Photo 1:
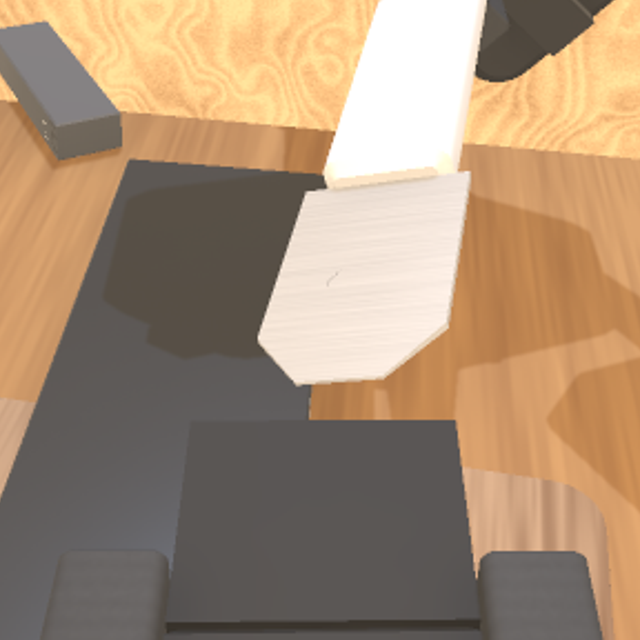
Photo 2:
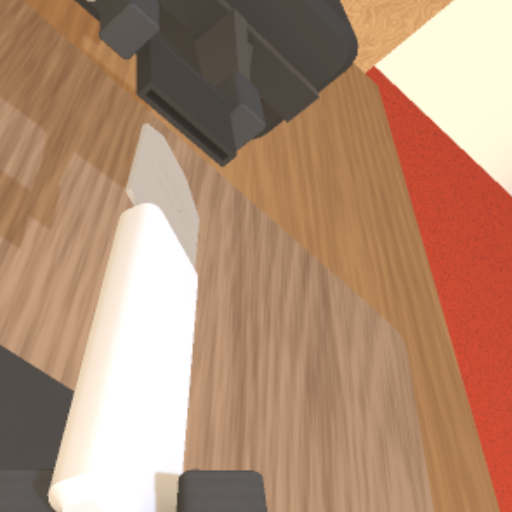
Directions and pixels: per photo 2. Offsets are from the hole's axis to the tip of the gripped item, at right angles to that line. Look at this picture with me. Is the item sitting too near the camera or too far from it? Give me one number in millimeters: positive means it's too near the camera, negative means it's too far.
-1 mm
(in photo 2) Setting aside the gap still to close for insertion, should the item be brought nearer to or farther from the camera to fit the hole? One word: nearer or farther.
nearer
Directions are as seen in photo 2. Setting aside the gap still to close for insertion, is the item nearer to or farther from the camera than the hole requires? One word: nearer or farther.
farther
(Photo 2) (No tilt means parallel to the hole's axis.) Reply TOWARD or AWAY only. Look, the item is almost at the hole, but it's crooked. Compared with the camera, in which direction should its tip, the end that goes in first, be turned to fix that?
TOWARD
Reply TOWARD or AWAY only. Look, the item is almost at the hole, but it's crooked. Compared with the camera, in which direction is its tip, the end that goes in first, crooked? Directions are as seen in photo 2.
AWAY
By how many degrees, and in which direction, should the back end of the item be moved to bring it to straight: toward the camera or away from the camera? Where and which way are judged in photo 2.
10.1°, away from the camera
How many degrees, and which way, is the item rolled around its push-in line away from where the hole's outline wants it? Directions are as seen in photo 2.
17.6° clockwise.
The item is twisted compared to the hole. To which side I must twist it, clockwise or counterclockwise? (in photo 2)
Counterclockwise
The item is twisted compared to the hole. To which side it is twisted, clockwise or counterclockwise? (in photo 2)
Clockwise
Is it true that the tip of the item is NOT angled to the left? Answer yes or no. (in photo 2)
yes
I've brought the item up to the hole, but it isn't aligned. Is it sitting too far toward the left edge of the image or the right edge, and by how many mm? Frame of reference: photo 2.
The left edge, 4 mm
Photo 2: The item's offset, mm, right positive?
-4 mm
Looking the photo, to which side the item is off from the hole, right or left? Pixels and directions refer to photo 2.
Left
